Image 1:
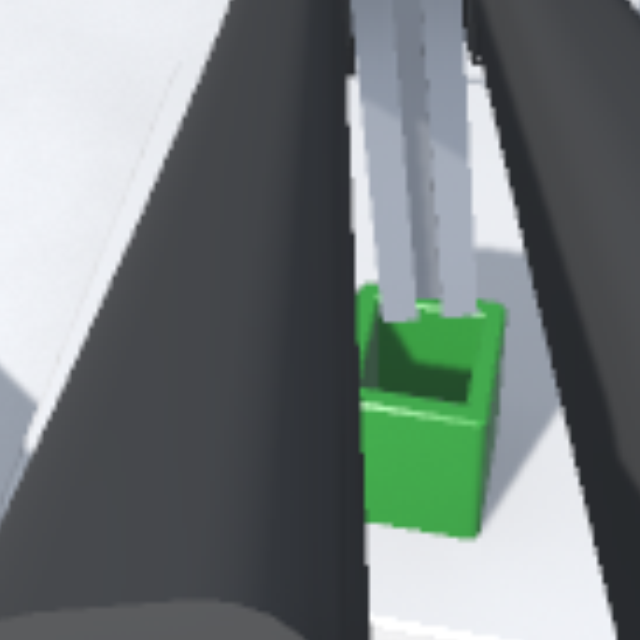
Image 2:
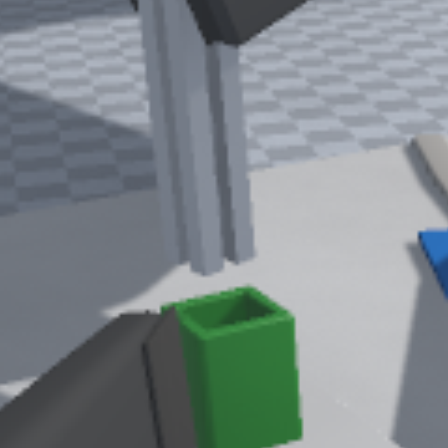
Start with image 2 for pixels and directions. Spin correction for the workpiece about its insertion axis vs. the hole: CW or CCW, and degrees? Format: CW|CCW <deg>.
CW 14

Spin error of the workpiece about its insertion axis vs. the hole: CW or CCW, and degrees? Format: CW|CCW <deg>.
CCW 14

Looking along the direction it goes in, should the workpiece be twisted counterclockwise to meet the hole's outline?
No.

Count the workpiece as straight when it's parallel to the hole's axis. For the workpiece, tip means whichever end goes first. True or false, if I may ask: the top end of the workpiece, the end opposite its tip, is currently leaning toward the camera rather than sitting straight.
True

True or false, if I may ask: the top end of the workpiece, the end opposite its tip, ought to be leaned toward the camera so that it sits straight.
False

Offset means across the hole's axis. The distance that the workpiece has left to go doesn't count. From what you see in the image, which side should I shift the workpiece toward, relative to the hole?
The right

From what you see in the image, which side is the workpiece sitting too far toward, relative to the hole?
The left
